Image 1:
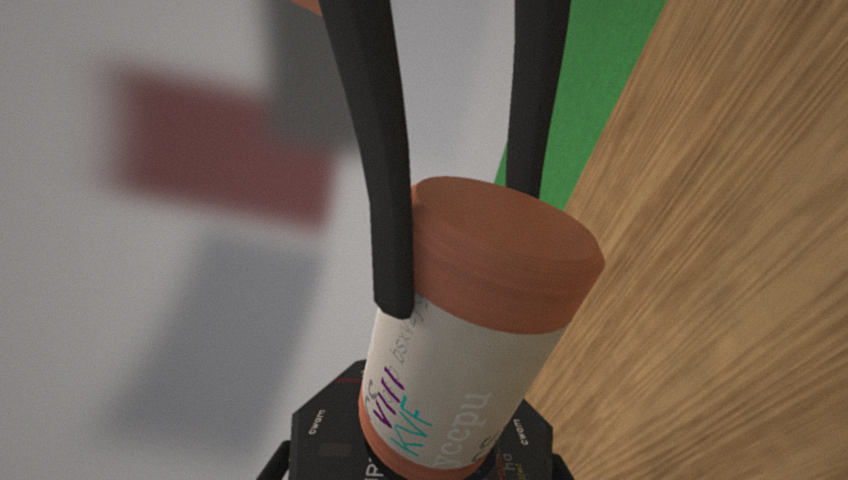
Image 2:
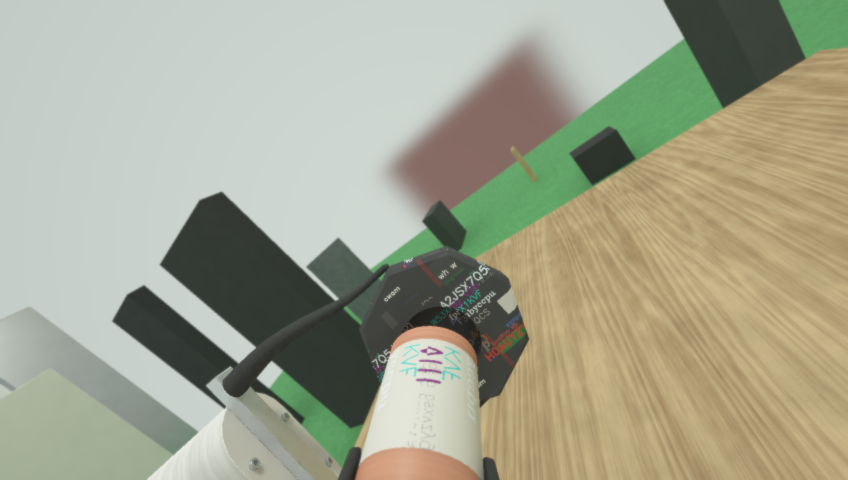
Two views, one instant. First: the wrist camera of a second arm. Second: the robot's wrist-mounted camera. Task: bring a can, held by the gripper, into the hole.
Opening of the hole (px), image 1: [431, 427]
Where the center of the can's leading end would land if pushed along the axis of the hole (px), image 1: [424, 434]
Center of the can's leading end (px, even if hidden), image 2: [433, 356]
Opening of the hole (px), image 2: [440, 347]
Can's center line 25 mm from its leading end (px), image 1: [450, 344]
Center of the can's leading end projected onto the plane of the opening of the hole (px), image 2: [433, 347]
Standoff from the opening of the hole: 8 mm
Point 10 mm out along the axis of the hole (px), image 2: [441, 357]
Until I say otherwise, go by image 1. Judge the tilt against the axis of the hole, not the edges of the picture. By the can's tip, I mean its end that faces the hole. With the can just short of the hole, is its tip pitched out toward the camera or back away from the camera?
Back away from the camera
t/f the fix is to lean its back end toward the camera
false
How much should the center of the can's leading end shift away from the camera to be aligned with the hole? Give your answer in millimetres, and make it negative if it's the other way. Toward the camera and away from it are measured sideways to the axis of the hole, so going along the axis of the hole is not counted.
+3
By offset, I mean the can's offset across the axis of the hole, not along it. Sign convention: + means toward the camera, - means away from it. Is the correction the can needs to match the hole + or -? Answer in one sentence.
The correction is -.
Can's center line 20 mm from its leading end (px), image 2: [429, 398]
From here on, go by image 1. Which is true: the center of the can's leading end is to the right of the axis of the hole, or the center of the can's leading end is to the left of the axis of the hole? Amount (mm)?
Left, 2 mm
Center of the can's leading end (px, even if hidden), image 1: [425, 408]
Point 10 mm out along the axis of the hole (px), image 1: [433, 395]
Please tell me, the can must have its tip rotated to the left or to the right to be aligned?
To the right.
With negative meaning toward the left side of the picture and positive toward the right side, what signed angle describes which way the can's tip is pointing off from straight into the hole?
-12°
